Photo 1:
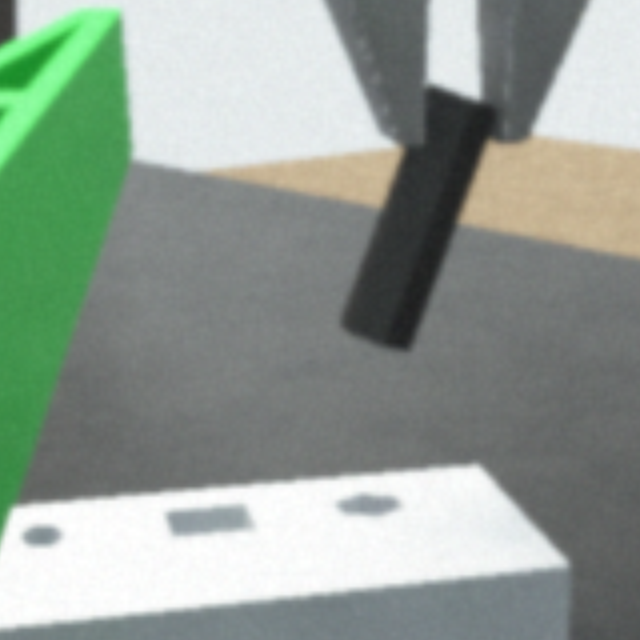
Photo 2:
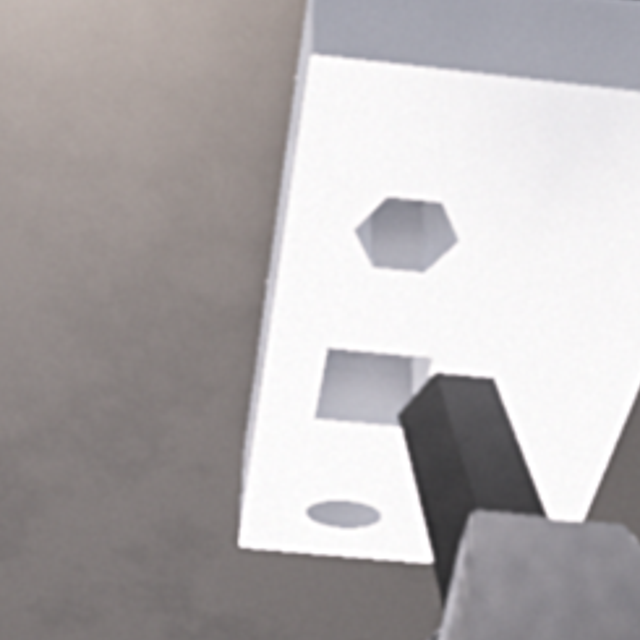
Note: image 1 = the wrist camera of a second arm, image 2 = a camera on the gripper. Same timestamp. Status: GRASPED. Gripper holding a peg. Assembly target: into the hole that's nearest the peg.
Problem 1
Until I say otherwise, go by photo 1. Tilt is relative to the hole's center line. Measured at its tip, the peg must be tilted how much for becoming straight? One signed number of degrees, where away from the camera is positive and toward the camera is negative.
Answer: +3.6°

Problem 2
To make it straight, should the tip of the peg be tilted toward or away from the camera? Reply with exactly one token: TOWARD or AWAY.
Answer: AWAY

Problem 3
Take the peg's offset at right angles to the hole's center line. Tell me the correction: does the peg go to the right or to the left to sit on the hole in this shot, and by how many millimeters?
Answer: To the left, 1.0 millimeters

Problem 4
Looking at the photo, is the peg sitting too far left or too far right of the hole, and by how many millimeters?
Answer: Too far right, 1.0 mm

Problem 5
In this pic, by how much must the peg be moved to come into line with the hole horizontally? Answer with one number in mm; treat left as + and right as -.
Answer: +1.0 mm

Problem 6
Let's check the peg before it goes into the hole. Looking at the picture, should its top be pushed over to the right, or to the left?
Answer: Left

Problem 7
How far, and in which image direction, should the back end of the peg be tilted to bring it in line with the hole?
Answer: 20.4° to the left

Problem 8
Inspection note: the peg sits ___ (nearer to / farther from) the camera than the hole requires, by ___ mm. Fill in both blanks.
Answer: Nearer to, 4.4 mm

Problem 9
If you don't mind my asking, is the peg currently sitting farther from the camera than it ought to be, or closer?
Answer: closer

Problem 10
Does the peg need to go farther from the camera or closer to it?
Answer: Farther from the camera, by 4.4 mm.
